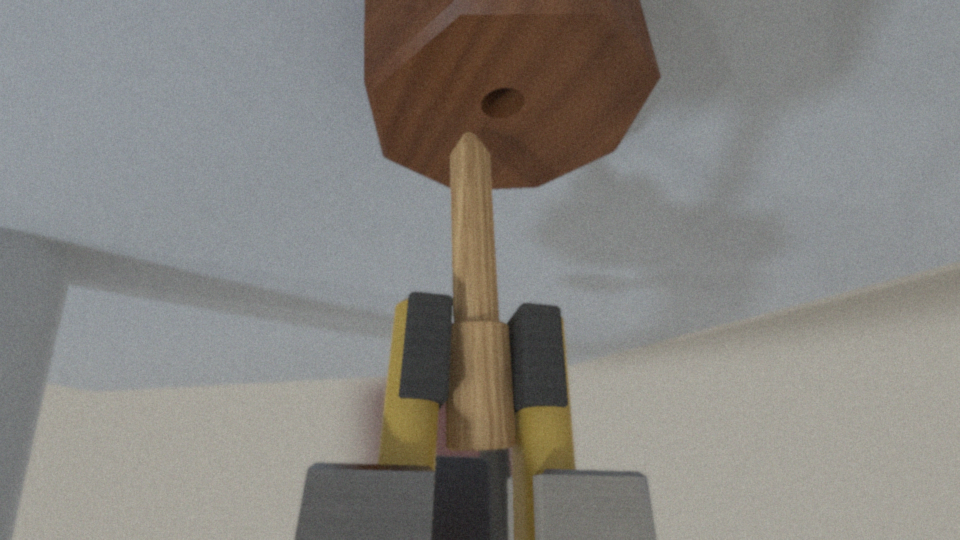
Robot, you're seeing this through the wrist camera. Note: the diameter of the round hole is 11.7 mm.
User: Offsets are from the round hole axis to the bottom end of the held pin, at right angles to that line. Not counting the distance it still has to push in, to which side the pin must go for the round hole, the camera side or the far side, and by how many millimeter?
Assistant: To the camera side, 3.5 mm.
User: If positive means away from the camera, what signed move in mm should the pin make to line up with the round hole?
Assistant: -3.5 mm
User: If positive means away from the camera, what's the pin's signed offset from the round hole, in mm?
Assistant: +3.5 mm
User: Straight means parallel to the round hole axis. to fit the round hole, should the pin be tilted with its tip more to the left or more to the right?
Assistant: left
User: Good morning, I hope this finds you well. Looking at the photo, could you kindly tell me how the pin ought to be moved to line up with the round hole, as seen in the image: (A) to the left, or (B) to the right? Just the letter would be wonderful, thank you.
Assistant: B
